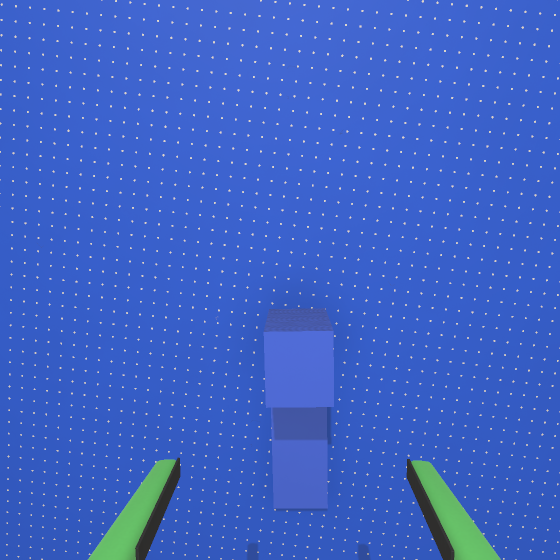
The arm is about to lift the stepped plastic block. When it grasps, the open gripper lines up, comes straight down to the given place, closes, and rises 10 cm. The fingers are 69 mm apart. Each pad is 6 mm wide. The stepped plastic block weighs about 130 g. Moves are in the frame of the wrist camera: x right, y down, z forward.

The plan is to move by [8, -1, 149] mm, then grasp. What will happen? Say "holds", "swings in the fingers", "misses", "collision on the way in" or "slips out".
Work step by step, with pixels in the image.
Open fingertips: [244, 367] and [351, 367]
Their height above the table: 32 mm
Way in: clear.
The fingers overlap it by 29 mm from their tips.
Width at the pads: 39 mm
Once gripped, the pads press on it head-on.
Weight: about 130 g
Center of mass: [298, 377], 10 mm horizontally from the middle of where it's gripped
The pads can hold that.
Answer: holds

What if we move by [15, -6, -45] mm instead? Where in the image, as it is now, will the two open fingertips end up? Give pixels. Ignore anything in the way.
[202, 533] and [547, 537]

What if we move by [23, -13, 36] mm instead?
[261, 394] and [440, 394]

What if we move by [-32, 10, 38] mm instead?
[120, 452] and [295, 453]

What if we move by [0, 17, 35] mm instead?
[200, 472] and [380, 473]
